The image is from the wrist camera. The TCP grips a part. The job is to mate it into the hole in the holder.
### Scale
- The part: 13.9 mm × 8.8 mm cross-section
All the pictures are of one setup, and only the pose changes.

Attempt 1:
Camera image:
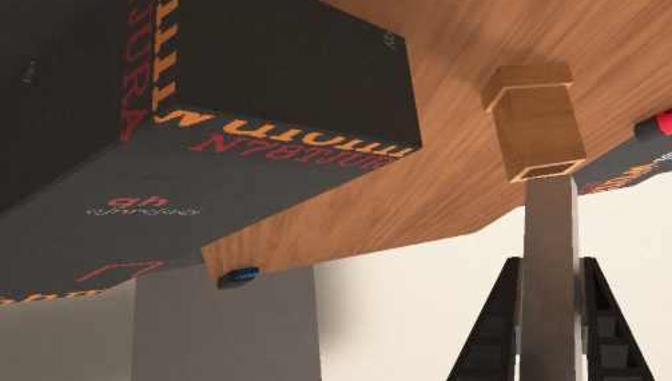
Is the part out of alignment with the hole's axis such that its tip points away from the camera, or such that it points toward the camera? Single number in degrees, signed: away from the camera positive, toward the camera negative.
15
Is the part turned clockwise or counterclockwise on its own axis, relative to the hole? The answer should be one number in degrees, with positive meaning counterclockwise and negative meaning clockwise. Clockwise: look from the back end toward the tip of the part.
37
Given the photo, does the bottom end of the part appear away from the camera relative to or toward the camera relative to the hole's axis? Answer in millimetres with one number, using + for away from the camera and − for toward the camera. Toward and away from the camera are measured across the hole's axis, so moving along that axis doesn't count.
-1.7
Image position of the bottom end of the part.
(552, 181)
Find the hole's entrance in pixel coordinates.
(547, 170)
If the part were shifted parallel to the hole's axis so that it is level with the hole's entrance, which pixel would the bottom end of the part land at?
(548, 169)

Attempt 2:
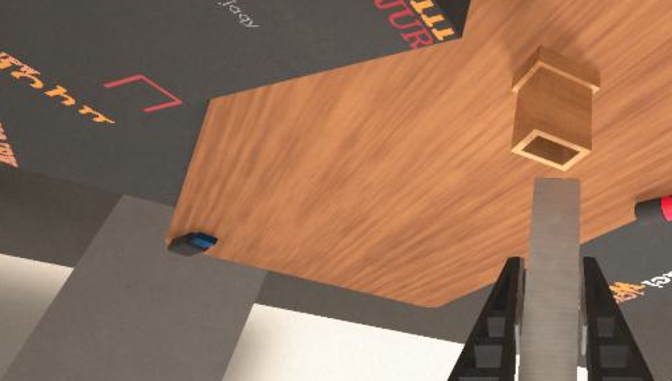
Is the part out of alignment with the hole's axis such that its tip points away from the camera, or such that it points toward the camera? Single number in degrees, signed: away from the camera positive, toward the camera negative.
0
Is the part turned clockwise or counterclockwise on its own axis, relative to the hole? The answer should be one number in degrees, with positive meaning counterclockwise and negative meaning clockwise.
32
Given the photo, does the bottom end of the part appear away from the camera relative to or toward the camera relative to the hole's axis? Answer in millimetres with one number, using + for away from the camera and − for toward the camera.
1.6
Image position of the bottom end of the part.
(557, 183)
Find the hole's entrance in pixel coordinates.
(550, 151)
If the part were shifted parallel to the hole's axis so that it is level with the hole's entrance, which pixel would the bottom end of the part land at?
(559, 154)

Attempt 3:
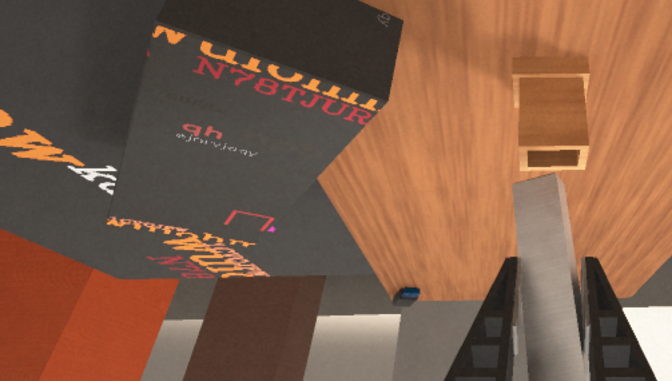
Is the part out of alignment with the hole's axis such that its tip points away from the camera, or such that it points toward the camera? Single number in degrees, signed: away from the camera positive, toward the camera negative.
0
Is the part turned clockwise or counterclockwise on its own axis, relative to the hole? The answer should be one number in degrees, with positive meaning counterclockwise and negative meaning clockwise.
19
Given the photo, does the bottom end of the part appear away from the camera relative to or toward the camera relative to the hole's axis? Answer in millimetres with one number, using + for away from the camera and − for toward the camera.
3.6
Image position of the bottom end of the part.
(538, 182)
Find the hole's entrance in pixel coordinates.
(553, 158)
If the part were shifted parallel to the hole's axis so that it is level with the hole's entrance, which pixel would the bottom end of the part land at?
(537, 164)

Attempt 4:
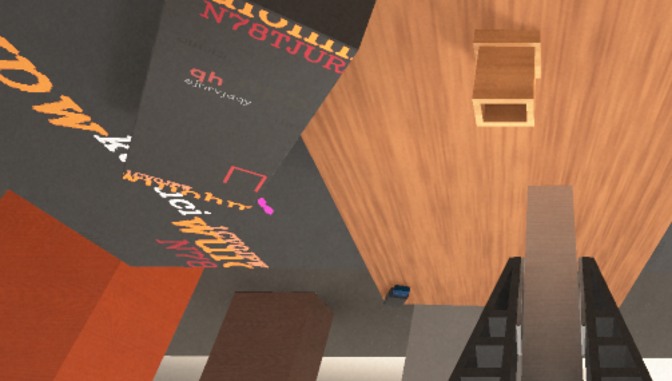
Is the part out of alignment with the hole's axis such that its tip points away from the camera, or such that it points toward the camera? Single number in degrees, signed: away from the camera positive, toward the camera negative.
10
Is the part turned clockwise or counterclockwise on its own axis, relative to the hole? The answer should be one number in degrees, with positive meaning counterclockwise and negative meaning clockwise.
1
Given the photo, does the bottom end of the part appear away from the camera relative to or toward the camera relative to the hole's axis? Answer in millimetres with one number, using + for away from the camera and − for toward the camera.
1.4
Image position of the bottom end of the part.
(550, 192)
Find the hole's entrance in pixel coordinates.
(504, 113)
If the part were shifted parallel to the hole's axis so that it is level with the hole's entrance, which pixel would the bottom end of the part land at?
(550, 117)

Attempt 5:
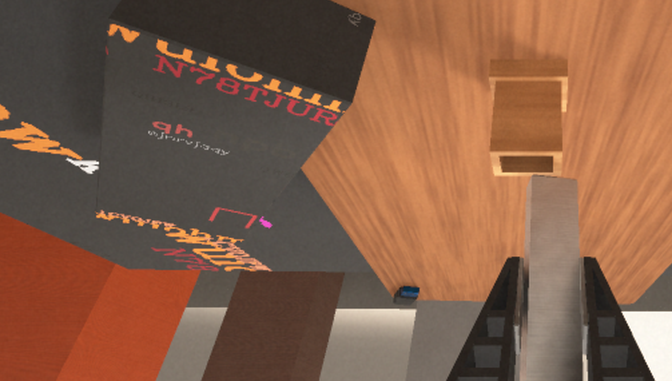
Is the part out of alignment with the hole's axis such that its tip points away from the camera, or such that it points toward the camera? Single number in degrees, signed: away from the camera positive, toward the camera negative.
0
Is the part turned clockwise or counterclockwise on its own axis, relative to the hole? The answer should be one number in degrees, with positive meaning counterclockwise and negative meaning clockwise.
-13
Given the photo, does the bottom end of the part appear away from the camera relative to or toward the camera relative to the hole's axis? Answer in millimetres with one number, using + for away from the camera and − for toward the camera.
5.9
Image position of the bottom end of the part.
(551, 181)
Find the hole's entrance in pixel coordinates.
(526, 164)
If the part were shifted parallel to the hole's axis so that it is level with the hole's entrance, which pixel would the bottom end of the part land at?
(551, 173)

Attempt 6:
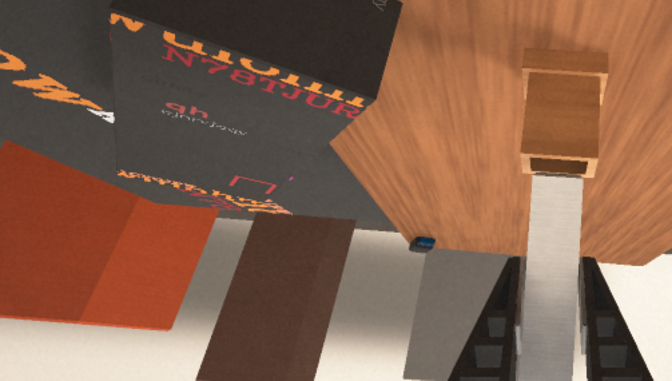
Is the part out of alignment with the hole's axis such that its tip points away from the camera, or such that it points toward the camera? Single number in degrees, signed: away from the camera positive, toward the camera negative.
-21
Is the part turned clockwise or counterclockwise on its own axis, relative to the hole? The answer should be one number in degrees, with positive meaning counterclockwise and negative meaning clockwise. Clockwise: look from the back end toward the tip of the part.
1
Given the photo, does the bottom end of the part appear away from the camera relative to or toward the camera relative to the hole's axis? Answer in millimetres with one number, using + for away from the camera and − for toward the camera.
2.2
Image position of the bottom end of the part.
(558, 173)
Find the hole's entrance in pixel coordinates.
(558, 166)
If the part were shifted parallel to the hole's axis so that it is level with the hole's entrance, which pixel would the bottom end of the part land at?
(558, 168)

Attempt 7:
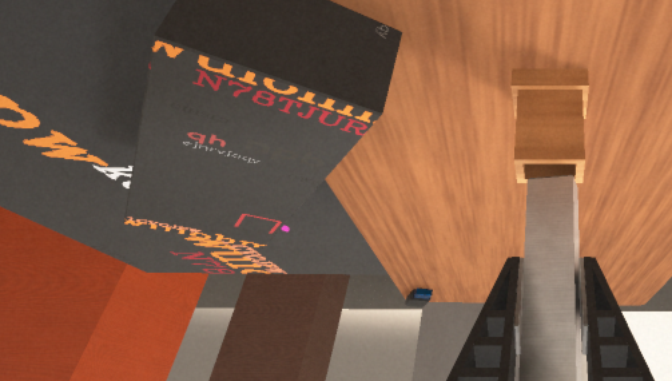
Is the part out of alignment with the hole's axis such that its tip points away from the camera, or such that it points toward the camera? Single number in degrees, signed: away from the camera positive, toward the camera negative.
0
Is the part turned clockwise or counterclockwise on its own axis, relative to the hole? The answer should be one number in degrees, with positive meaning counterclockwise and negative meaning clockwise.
11
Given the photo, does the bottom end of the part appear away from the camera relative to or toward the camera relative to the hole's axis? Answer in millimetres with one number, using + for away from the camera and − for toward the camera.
1.9
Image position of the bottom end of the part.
(553, 181)
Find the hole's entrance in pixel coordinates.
(549, 171)
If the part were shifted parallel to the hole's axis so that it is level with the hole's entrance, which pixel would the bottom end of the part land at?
(553, 174)

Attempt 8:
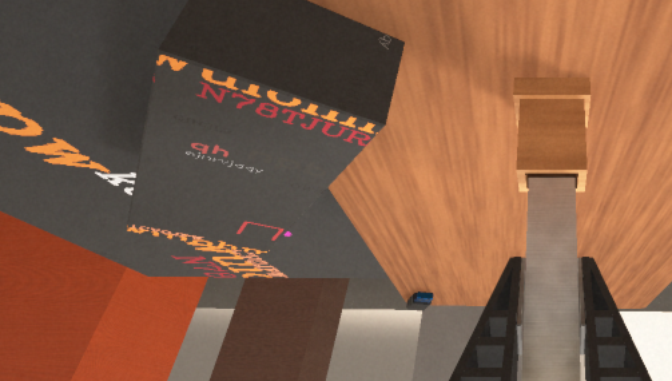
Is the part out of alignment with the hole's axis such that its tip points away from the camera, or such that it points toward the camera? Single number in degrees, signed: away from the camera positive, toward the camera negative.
0
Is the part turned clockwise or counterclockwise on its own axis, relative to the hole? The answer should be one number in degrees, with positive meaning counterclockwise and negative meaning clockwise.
0
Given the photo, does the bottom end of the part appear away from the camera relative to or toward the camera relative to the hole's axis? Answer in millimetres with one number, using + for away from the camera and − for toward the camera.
0.0
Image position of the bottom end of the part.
(551, 181)
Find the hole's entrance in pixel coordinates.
(551, 181)
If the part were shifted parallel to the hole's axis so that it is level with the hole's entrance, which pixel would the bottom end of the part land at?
(551, 181)
